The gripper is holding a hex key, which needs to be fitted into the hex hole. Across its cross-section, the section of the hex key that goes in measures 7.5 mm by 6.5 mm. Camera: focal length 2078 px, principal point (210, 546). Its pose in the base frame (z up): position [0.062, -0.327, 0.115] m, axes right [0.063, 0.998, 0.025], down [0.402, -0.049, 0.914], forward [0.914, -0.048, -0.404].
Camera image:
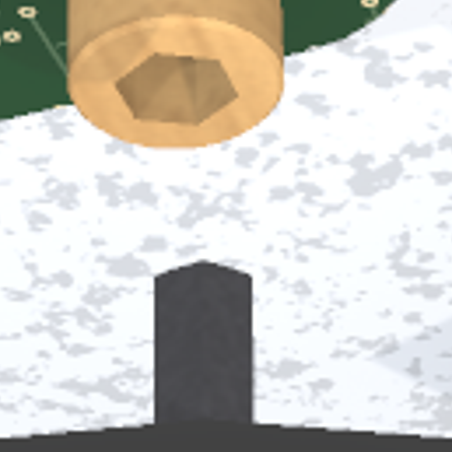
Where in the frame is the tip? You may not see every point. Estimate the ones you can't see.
(203, 284)
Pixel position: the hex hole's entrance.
(176, 90)
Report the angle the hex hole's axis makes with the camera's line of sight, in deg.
54°
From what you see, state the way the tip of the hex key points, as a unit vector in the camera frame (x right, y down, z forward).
[-0.01, -0.92, 0.40]
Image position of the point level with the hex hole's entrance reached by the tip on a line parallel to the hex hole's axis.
(200, 180)
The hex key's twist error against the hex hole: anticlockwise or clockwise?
The twist error is clockwise.
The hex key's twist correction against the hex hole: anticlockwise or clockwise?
The twist correction is anticlockwise.
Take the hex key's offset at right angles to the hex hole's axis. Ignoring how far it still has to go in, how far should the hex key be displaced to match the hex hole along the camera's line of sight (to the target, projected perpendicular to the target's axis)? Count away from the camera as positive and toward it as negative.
-10.5 mm
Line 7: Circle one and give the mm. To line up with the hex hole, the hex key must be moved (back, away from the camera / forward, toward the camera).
Forward, toward the camera, 10.5 mm
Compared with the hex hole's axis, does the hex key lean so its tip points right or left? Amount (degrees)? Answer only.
Right, 1°
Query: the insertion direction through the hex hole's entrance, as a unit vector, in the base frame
[0.00, 0.00, -1.00]
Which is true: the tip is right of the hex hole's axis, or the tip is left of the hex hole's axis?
Right
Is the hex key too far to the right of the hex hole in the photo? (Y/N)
Y
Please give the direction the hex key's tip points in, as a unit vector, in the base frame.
[0.00, 0.02, -1.00]
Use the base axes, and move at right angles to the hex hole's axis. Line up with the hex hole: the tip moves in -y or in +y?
-y
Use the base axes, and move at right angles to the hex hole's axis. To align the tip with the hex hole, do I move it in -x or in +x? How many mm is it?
-x, 10.5 mm
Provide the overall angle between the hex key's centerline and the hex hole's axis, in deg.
1°
